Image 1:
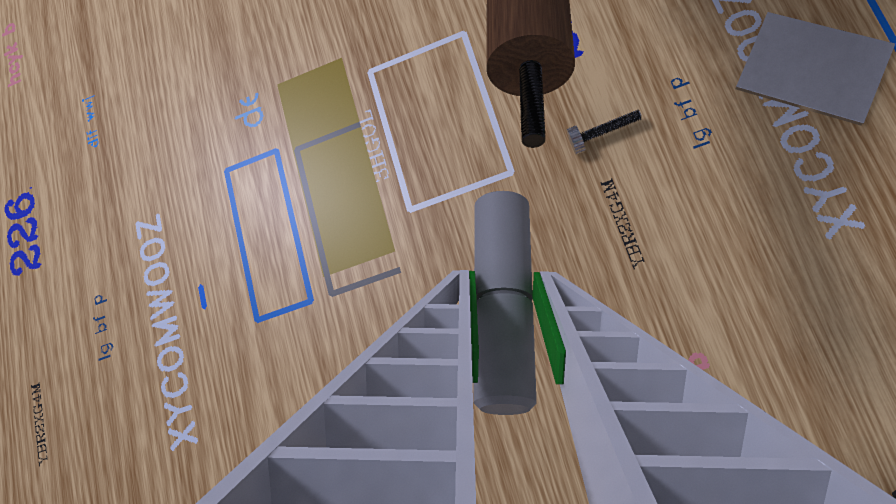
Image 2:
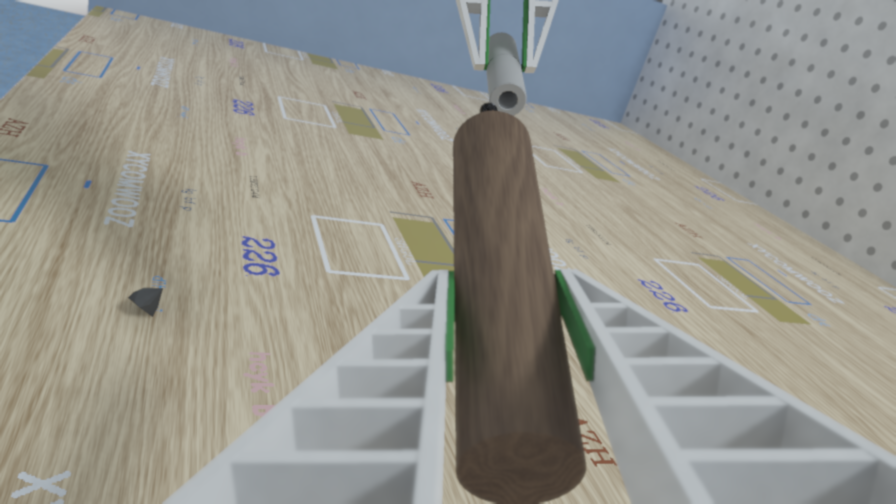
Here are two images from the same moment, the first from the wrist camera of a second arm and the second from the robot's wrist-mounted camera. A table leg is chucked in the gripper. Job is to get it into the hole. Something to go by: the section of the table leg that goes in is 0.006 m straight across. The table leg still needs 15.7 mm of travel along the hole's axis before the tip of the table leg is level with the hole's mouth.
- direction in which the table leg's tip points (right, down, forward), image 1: [-0.02, 0.90, -0.44]
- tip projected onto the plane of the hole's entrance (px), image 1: (536, 196)
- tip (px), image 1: (533, 141)
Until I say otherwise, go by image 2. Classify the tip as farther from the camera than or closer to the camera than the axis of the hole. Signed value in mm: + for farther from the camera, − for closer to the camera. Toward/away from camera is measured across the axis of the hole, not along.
-5
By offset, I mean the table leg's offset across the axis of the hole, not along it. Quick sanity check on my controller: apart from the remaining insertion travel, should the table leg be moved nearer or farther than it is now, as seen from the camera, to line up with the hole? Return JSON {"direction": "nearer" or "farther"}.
{"direction": "farther"}
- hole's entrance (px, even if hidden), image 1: (501, 204)
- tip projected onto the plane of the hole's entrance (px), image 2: (486, 89)
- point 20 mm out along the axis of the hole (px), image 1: (500, 135)
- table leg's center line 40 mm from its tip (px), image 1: (528, 19)
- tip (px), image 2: (488, 110)
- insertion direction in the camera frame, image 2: [0.01, -0.63, 0.78]
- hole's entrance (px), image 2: (508, 100)
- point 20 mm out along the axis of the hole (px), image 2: (512, 128)
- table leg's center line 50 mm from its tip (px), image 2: (496, 198)
